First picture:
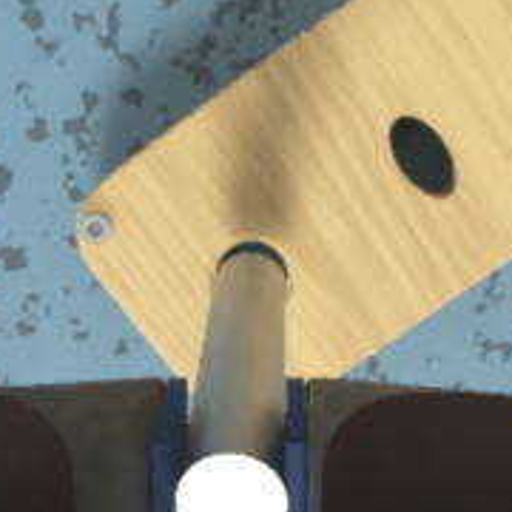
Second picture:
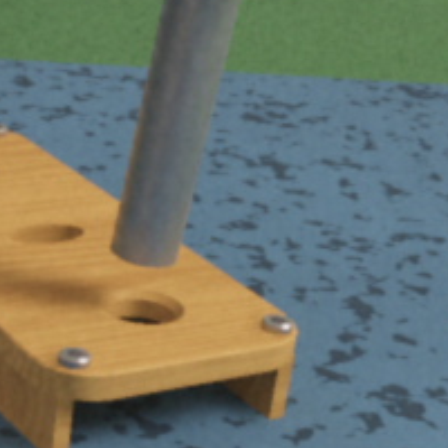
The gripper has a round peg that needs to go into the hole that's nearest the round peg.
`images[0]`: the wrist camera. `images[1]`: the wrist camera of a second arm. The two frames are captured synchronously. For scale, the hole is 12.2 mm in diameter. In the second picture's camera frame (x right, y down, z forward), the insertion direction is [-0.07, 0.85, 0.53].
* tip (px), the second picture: x=143, y=253
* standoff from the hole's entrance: 10 mm
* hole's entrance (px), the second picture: x=142, y=306
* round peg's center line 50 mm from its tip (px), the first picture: x=236, y=437
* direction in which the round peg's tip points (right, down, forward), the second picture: [-0.15, 0.83, 0.54]
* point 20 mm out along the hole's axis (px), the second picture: x=156, y=197
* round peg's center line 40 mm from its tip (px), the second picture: x=196, y=20
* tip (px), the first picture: x=249, y=287
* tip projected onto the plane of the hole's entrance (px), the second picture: x=136, y=305
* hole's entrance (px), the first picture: x=251, y=277
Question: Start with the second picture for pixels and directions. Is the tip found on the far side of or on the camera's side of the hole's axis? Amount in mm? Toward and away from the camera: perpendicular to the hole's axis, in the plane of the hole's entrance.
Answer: 0 mm
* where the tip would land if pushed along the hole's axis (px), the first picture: x=251, y=272
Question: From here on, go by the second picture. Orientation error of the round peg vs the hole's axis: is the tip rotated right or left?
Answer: left
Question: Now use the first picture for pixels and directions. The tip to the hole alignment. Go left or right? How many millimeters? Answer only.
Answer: 0 mm
